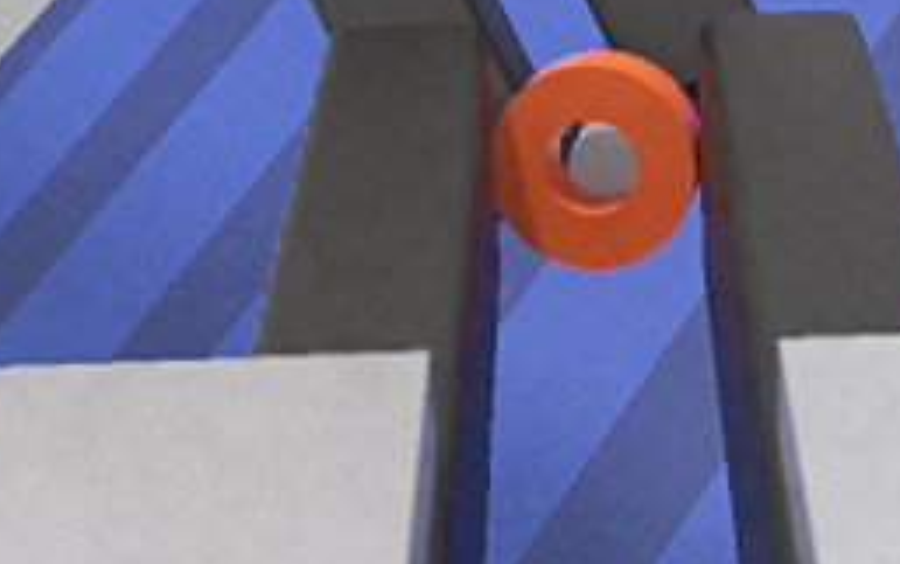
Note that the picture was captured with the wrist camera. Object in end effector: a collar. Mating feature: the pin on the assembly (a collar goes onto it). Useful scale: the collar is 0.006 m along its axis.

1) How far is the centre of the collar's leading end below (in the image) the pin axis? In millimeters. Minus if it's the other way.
-1.5

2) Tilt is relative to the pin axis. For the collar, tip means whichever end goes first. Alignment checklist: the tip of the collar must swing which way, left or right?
left

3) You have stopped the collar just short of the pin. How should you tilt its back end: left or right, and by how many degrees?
Right, 7°

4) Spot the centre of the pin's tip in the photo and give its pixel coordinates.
(605, 166)

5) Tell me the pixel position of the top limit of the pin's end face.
(605, 129)

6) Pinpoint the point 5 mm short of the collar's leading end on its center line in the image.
(593, 164)

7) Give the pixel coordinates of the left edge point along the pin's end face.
(568, 166)

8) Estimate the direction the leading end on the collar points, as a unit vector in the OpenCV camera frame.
[0.16, -0.13, 0.98]

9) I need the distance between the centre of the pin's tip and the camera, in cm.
17.7 cm

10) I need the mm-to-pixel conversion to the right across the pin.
12.4

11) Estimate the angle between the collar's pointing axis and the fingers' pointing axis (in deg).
17

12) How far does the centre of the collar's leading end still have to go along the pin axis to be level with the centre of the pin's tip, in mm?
Unclear from nearly end-on: about 0 to 8 mm. A look from the side would help.

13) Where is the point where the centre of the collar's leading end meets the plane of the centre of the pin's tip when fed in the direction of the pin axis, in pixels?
(605, 147)

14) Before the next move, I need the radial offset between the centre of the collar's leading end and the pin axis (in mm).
1.5
